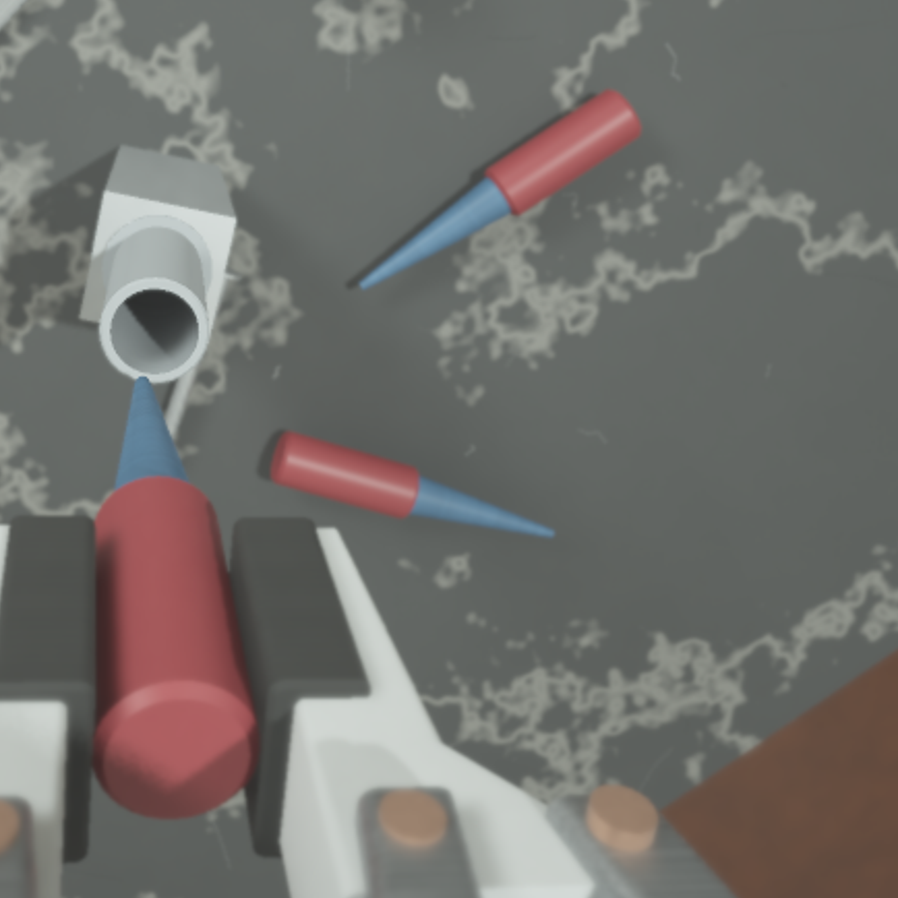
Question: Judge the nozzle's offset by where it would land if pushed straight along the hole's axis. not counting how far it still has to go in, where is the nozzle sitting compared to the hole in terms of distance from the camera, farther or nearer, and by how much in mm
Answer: farther, 5.6 mm

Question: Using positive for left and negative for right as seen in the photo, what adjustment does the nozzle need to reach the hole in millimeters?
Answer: -1.4 mm

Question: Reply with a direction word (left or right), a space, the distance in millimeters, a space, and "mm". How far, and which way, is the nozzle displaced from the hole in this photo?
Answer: left 1.4 mm

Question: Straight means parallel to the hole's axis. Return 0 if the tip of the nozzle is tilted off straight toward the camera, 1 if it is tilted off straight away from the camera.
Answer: 0

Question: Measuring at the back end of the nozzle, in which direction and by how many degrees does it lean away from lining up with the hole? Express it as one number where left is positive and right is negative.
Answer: -3.6°
